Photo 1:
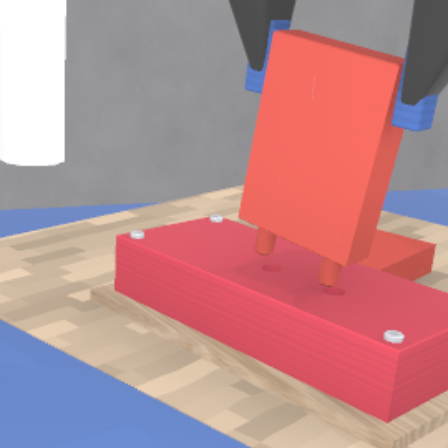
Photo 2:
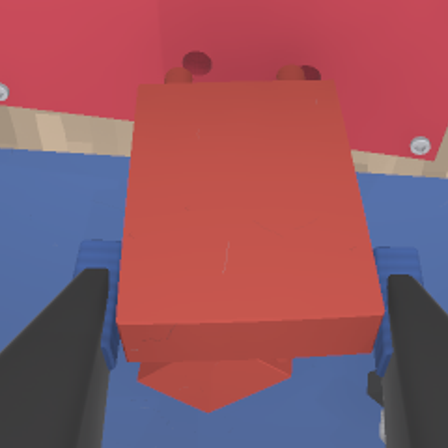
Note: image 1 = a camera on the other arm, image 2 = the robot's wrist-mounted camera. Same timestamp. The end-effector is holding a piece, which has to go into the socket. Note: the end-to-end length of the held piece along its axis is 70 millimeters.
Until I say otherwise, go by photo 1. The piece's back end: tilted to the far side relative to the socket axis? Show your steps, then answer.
If it were straight, the piece would be seen about 71° from end-on
It's seen about 67° from end-on
Its back end leans 71 - 67 = 4° to the near side, so its leading end points to the far side
=> No

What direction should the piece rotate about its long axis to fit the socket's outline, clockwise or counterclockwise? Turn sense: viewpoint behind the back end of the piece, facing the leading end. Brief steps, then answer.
Across its leading end, its midline runs from (255, 248) to (335, 286)
Matched to the socket, that would run from (258, 247) to (332, 287)
So it's rolled about 5° counterclockwise
=> Clockwise

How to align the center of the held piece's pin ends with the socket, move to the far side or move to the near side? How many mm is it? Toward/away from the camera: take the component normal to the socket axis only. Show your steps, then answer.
Photo 1: leading end at (294, 267), socket at (301, 279)
Photo 2: leading end at (234, 75), socket at (251, 70)
Let g be the gap along the axis, d the offset away from photo 1's camera, and s the offset to the right in photo 1
s ≈ -2.8 mm
In photo 1 it looks 3.7 mm out along the axis: 0.94 g + 0.33 d = 3.7
In photo 2 it looks 1.6 mm out along the axis: 0.59 g - 0.63 d - 0.49 s = 1.6
Solving: g = 3.1 mm, d = 2.5 mm
=> Near side, 2.5 mm
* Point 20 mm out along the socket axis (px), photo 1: (308, 219)
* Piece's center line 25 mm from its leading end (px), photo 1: (311, 194)
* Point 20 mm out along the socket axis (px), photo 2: (244, 126)
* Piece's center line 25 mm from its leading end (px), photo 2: (239, 150)
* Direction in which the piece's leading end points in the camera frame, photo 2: [-0.03, -0.71, 0.71]
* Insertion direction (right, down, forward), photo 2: [0.10, -0.70, 0.71]
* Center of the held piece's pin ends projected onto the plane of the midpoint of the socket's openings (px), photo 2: (235, 67)
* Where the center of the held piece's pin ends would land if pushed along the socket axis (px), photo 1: (293, 275)

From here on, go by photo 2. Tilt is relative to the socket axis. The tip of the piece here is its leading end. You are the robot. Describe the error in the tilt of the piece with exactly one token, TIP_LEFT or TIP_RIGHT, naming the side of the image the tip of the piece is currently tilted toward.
TIP_LEFT

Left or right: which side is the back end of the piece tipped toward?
Right
